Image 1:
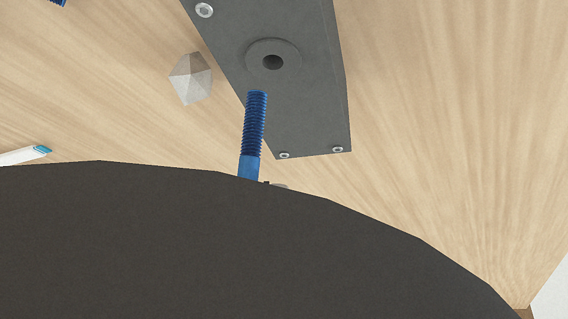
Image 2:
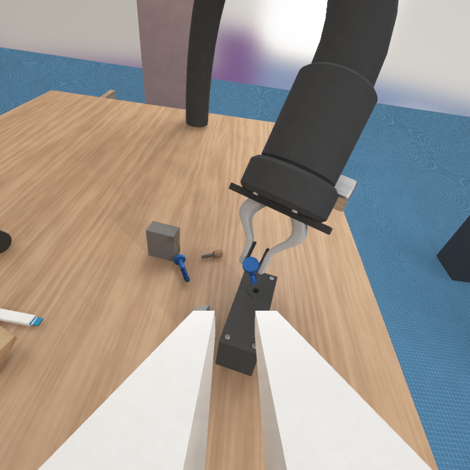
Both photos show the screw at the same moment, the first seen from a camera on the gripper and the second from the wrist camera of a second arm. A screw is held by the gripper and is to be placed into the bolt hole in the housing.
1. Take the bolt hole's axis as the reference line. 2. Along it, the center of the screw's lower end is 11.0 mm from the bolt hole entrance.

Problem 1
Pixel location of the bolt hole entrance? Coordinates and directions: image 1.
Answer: (272, 62)
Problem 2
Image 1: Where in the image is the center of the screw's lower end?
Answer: (257, 92)
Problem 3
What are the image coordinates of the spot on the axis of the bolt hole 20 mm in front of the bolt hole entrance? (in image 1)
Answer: (269, 117)
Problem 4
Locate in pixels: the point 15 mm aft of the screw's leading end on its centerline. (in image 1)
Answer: (251, 144)
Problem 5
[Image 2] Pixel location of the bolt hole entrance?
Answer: (255, 290)
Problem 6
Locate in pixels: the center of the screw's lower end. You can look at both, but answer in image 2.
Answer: (253, 281)
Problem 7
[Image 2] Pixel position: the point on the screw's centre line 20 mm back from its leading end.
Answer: (252, 272)
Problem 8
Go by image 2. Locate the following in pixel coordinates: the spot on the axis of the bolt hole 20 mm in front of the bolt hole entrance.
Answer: (259, 277)
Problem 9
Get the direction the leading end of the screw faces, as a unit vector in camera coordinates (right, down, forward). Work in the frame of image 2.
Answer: [0.13, 0.56, 0.82]
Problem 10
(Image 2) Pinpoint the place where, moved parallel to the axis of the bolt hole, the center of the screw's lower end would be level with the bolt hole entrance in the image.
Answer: (252, 289)
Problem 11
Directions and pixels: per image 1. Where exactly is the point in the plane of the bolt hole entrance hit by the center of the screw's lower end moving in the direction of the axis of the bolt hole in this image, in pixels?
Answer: (259, 64)
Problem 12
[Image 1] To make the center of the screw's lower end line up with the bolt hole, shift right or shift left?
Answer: right
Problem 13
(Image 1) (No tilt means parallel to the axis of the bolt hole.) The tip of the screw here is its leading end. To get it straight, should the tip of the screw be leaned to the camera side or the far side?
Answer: Lean it 20° to the far side.
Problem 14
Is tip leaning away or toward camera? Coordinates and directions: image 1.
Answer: toward
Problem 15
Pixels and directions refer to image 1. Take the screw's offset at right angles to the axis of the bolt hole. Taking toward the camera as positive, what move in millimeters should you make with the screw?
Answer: 1 mm
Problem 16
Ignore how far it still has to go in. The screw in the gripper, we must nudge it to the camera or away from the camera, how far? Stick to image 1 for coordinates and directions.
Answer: To the camera, 1 mm.
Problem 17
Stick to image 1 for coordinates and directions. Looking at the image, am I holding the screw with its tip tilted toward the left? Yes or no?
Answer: No
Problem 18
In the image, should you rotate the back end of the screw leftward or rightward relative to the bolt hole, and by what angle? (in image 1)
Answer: Rightward, 3°
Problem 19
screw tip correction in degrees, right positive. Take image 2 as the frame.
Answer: -10
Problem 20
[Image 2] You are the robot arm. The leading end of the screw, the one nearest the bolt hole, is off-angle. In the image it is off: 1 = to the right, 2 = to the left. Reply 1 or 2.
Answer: 1
